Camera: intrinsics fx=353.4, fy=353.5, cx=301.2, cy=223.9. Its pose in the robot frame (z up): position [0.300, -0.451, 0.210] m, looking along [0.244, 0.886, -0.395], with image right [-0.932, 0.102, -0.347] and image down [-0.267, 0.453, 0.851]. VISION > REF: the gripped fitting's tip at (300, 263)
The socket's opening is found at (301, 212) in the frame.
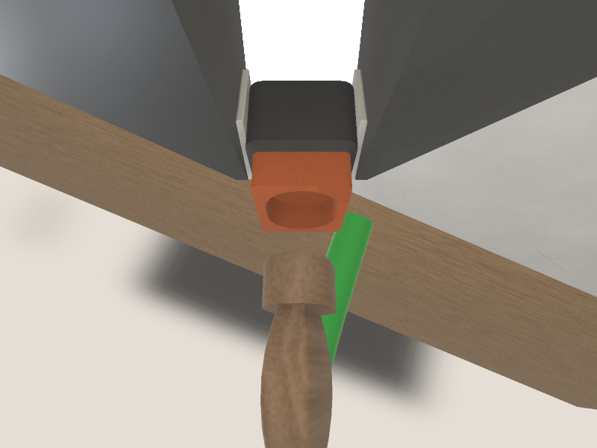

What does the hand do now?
Roll the gripped fitting 16 degrees clockwise, as seen from its back end. Then push it straight in.
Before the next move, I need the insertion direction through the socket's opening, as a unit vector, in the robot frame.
[0.34, -0.09, -0.94]
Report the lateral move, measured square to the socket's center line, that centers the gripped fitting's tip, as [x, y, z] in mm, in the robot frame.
[-0.3, -0.4, -0.1]
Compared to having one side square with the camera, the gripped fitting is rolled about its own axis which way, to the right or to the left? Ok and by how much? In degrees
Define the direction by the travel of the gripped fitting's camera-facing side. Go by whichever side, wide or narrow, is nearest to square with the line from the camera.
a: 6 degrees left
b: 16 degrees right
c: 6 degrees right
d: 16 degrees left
d
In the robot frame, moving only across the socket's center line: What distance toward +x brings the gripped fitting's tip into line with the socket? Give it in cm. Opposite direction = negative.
-0.03
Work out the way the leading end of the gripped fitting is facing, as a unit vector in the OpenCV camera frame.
[0.00, -0.93, 0.37]
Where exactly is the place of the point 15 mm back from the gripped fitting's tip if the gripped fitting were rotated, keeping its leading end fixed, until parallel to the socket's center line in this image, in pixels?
(300, 344)
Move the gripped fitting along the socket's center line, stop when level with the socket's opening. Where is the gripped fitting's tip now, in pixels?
(300, 212)
